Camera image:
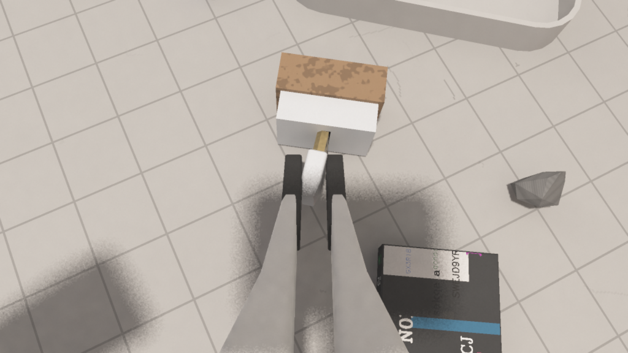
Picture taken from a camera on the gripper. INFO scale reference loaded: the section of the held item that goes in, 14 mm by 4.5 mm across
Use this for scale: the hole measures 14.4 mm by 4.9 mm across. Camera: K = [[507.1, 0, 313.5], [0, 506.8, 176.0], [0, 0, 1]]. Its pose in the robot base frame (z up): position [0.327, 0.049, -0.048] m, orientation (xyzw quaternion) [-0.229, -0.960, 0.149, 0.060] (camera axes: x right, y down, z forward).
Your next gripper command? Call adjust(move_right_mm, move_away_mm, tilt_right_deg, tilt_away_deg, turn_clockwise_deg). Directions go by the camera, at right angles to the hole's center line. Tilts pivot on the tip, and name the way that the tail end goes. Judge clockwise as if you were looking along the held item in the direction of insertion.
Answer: adjust(0.1, 1.0, 6, 3, 3)
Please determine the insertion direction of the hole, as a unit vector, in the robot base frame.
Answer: [-0.57, -0.82, 0.00]
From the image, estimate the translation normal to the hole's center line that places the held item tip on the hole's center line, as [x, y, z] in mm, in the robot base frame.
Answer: [-0.1, 0.1, -1.0]
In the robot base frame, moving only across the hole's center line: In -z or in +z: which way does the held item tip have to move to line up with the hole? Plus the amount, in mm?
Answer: -z, 1.0 mm
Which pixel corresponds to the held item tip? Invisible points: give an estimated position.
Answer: (322, 138)
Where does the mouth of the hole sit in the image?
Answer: (323, 138)
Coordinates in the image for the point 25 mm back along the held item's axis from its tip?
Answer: (308, 197)
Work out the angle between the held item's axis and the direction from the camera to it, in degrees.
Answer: 64.1 degrees
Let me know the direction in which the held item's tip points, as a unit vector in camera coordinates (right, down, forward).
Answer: [0.22, -0.90, 0.37]
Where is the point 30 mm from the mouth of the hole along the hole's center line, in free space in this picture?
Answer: (313, 211)
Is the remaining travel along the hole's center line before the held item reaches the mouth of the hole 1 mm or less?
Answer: Yes
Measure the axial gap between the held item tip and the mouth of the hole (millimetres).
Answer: 0.6 mm
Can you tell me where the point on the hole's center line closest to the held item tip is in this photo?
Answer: (322, 139)
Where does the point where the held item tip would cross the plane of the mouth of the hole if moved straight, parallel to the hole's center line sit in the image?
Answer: (323, 137)
